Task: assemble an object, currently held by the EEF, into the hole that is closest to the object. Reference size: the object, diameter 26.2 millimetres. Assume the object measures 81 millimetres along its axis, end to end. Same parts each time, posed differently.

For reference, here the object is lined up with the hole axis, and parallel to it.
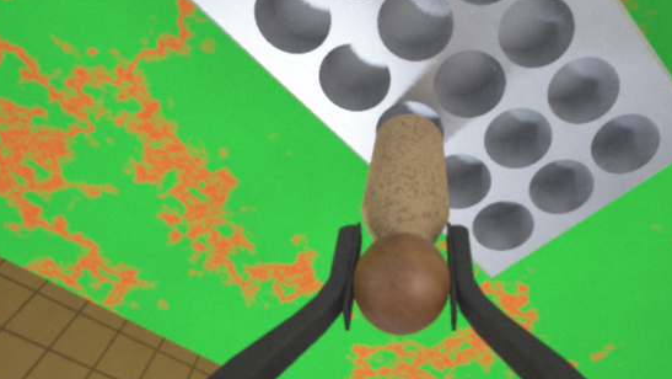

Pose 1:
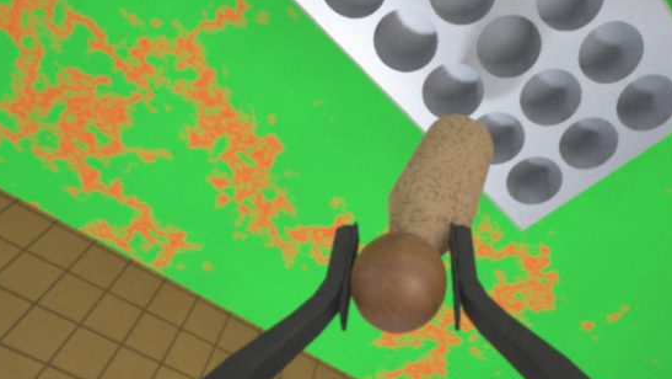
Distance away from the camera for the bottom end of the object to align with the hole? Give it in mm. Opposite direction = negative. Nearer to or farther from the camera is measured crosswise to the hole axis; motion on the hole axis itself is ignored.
-6.4
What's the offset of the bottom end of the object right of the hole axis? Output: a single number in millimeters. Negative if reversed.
-1.0
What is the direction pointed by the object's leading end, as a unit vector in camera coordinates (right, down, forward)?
[0.28, -0.43, 0.86]

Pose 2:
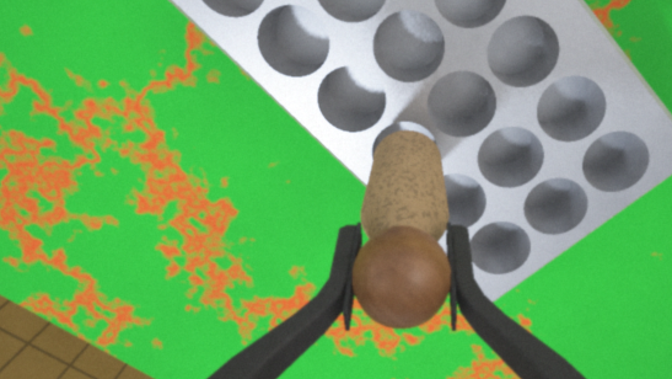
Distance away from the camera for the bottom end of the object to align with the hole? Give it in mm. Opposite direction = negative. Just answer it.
1.7
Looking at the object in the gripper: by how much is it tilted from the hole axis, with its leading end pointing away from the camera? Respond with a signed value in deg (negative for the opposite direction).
1
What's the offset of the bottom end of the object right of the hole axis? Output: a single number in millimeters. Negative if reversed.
1.3
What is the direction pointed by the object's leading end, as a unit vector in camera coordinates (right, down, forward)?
[-0.01, -0.32, 0.95]

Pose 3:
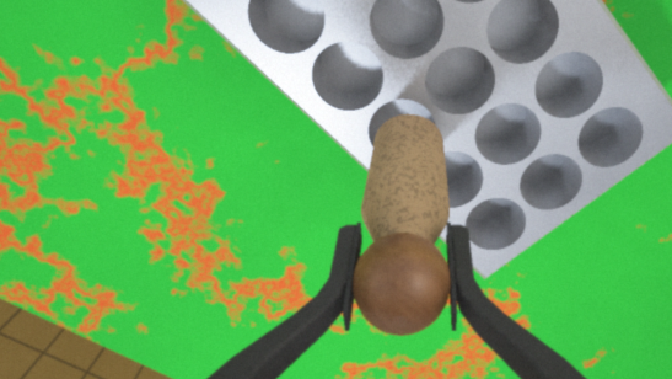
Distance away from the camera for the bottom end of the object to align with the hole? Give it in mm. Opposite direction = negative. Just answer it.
-0.5
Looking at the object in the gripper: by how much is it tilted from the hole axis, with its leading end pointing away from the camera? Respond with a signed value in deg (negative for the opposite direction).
-4
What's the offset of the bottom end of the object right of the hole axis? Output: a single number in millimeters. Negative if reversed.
2.3
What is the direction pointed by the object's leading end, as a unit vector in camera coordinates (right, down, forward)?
[0.00, -0.44, 0.90]

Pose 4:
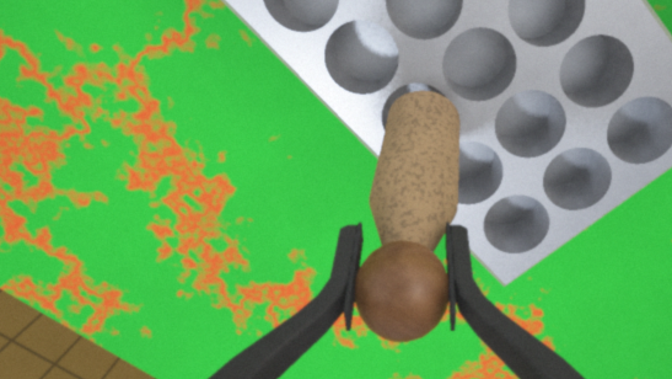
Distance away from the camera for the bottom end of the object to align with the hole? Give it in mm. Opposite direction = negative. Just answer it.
1.5
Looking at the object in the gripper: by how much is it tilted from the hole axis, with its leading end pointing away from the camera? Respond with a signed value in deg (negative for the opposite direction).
-20
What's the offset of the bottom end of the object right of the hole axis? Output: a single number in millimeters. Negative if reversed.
2.5
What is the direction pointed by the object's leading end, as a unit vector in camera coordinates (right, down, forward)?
[0.08, -0.61, 0.79]

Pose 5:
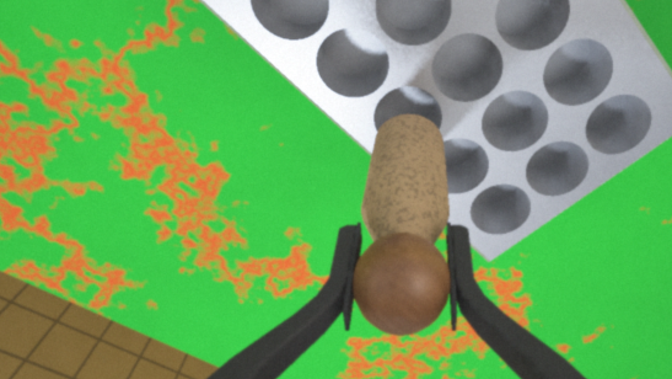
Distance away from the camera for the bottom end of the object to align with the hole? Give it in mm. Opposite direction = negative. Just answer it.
-5.0
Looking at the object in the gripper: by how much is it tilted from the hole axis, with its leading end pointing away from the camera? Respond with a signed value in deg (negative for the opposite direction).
0
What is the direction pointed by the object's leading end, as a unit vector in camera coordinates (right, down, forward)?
[0.00, -0.44, 0.90]

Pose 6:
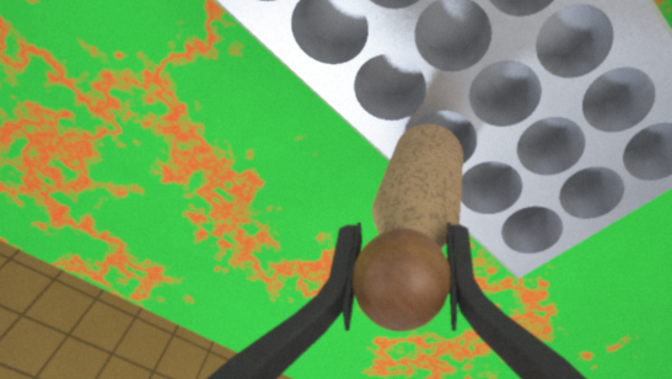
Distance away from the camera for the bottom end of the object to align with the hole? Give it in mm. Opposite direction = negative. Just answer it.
-0.3
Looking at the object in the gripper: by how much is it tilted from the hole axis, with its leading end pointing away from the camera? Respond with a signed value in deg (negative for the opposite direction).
7
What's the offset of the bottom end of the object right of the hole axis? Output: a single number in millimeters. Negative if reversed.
-5.8
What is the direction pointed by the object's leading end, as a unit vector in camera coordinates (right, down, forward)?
[0.11, -0.37, 0.92]

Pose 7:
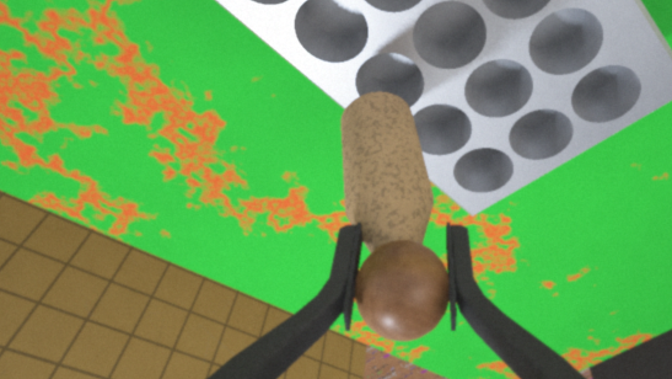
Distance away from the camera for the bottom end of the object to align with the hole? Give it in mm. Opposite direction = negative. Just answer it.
-4.2
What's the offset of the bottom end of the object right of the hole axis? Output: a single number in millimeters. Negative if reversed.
-3.0
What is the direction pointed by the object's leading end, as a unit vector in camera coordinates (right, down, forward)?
[-0.17, -0.60, 0.78]
